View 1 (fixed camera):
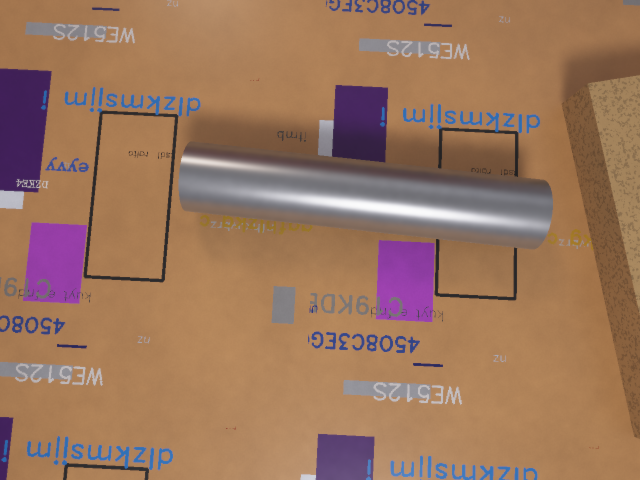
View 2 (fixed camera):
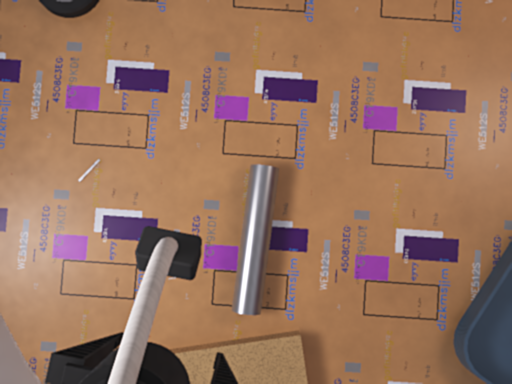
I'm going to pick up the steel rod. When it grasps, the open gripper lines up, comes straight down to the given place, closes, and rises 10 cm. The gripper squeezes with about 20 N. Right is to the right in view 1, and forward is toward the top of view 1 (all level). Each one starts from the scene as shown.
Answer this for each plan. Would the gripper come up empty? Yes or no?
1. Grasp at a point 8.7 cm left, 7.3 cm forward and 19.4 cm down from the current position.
Yes
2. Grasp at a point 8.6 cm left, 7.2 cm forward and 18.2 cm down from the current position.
Yes
